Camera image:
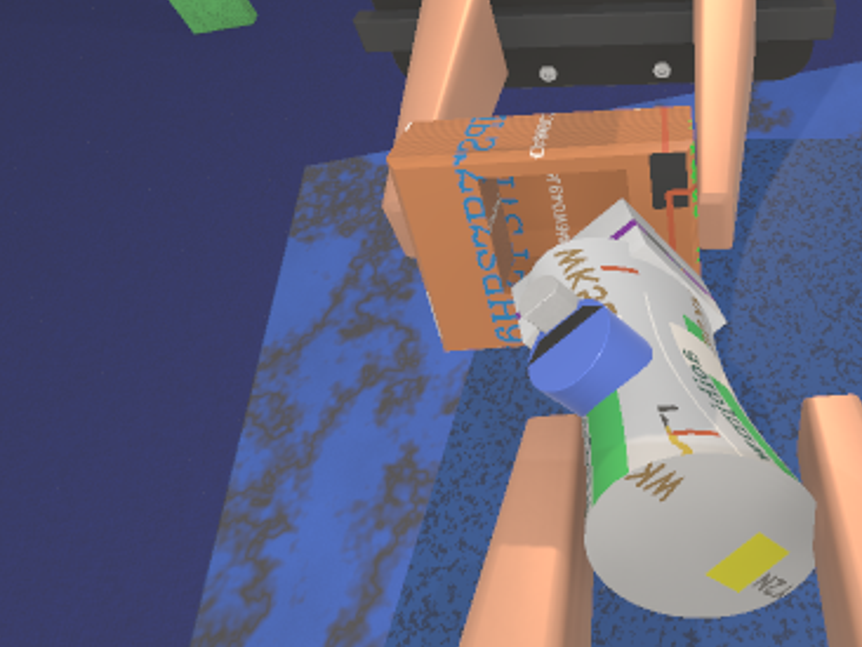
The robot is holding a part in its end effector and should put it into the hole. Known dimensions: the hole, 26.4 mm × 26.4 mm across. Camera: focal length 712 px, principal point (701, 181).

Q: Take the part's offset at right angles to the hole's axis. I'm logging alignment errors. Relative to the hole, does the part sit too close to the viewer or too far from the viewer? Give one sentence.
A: It sits too far from the viewer.
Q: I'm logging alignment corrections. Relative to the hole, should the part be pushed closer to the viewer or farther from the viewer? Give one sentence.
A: It should be pushed closer to the viewer.
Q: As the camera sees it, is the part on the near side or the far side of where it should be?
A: the far side
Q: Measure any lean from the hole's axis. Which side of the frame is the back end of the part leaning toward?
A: Right
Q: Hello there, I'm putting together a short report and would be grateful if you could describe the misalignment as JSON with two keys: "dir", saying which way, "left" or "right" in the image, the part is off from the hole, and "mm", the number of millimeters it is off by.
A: {"dir": "right", "mm": 9.4}
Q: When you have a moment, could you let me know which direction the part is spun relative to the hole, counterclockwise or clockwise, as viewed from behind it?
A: Counterclockwise
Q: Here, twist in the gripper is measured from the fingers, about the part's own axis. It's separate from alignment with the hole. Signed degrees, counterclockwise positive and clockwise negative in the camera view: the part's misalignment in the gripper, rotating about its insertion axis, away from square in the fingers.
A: 32°
